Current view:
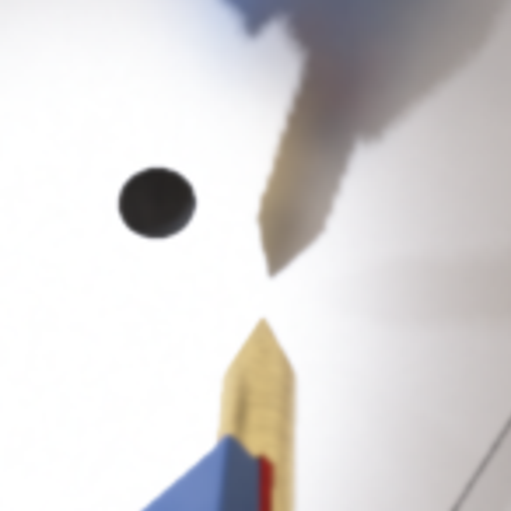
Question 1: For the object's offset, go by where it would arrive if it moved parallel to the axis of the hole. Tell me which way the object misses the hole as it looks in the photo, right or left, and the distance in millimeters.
Right, 9.3 millimeters

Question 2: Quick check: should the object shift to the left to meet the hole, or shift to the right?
It should shift to the left.

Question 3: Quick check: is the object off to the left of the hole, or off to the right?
It's off to the right.

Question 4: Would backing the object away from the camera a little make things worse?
Yes
